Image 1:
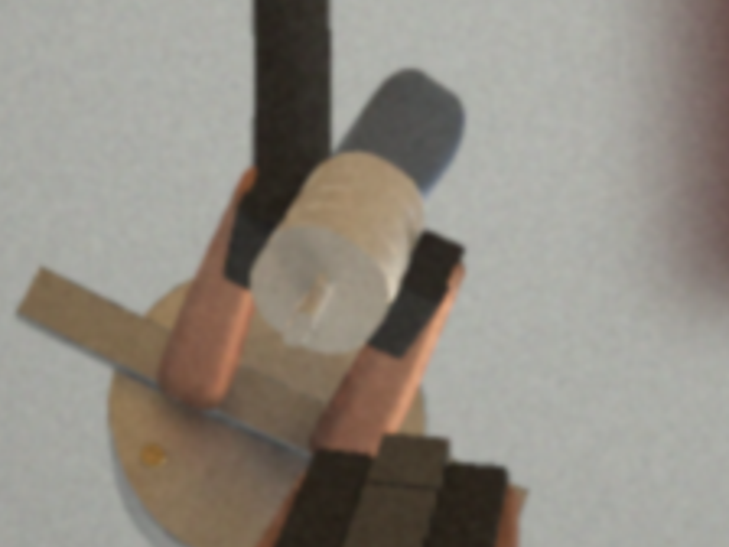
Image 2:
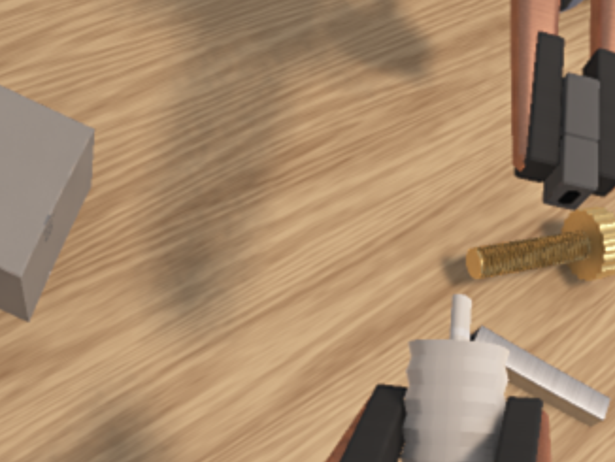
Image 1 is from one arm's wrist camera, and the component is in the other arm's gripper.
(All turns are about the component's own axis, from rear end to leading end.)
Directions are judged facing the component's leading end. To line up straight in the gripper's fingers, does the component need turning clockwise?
No

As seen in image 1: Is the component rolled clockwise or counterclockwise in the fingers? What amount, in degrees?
Clockwise, 9 deg
